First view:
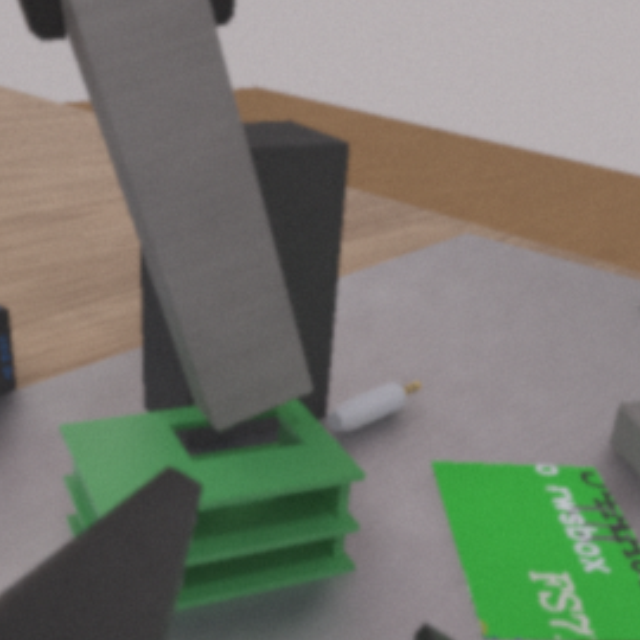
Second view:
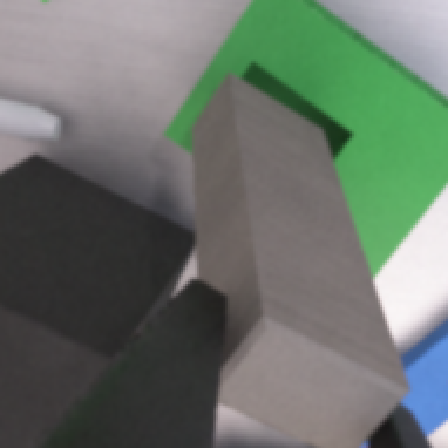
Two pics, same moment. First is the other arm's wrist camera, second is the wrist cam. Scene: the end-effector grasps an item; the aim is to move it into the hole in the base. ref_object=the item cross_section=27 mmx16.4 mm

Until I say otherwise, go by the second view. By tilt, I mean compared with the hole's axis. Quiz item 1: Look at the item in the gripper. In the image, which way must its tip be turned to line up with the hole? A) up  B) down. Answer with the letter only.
B
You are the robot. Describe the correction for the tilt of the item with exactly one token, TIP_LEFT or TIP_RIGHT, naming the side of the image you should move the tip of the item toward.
TIP_RIGHT
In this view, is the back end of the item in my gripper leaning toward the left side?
No
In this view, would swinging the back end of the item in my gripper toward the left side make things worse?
No
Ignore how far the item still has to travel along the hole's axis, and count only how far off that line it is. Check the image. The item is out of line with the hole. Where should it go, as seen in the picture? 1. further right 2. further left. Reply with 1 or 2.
1
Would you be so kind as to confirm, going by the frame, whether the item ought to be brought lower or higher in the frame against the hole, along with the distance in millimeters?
Lower, 2.3 mm
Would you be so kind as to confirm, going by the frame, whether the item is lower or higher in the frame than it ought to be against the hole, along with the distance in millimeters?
Higher, 2.3 mm
